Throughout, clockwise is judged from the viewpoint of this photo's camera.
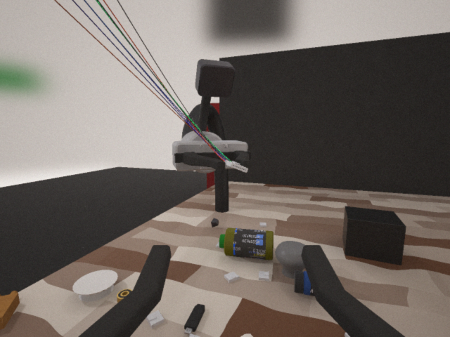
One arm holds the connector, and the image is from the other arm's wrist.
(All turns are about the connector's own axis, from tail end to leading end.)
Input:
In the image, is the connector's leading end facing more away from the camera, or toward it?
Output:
toward
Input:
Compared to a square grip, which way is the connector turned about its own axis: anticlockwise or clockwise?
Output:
clockwise
